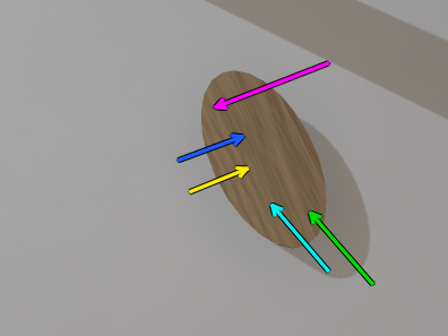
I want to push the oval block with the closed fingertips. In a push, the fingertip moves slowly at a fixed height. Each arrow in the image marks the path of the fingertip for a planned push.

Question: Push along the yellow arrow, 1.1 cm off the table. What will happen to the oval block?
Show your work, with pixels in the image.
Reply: The push goes from (190, 191) to (246, 168).
In the image, it goes mostly right.
The center of mass is at (264, 160).
The push's line passes through the center of mass.
Pushing right, through the center of mass, slides it with almost no turn.
Answer: It slides along with almost no turn.
